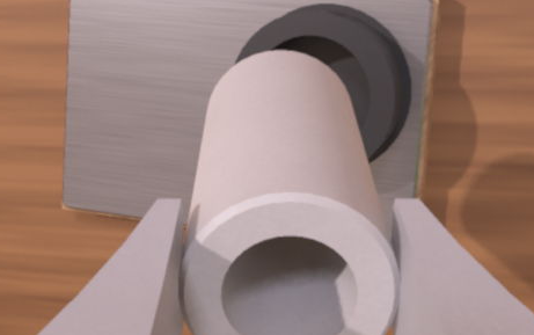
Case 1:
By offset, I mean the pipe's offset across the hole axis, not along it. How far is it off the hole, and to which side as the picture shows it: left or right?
4.3 mm to the right
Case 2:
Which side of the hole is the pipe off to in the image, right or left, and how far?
Right, 4.3 mm
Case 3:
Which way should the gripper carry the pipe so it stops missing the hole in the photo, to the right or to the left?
It should carry it to the left.
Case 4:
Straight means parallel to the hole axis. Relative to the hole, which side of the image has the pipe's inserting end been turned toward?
Left
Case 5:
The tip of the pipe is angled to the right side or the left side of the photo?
It is angled to the left side.
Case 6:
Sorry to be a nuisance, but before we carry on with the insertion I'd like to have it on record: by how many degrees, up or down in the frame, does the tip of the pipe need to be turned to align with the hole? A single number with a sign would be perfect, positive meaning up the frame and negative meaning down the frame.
-14°
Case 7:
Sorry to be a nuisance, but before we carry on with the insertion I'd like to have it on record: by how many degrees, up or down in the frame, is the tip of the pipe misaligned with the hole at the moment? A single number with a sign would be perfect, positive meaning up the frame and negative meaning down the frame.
+14°
